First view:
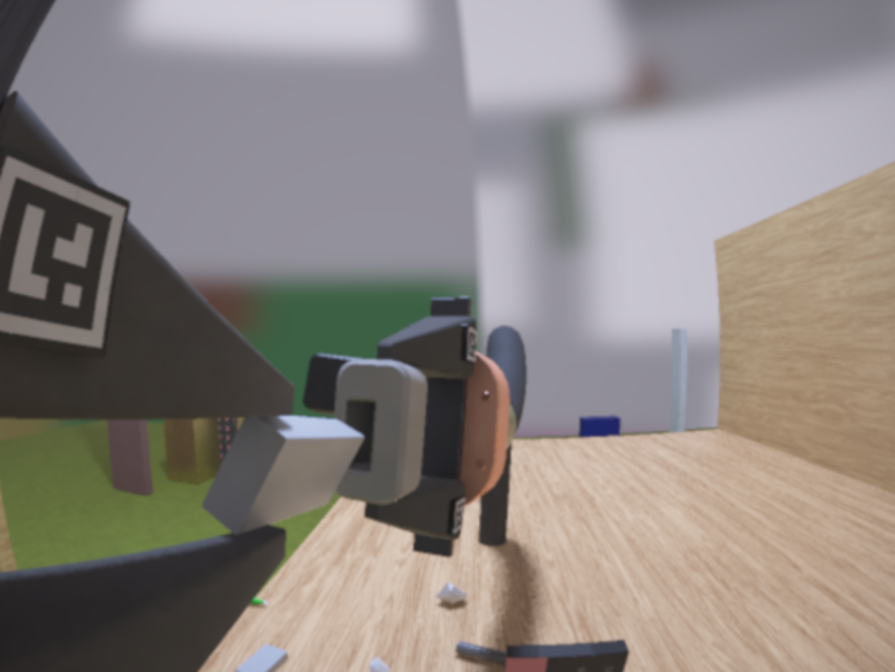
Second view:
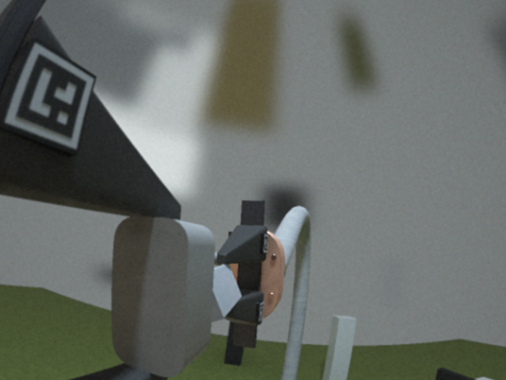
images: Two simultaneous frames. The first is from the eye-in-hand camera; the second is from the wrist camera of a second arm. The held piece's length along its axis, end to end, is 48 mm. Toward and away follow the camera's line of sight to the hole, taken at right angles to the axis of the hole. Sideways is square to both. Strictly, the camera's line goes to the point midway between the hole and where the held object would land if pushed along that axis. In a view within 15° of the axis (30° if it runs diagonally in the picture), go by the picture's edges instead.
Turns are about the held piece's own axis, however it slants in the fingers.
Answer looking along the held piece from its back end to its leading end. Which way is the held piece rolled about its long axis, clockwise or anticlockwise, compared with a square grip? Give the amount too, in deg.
25° clockwise
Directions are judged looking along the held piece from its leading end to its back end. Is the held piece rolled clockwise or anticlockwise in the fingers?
Anticlockwise
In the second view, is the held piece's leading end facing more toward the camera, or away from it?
Toward
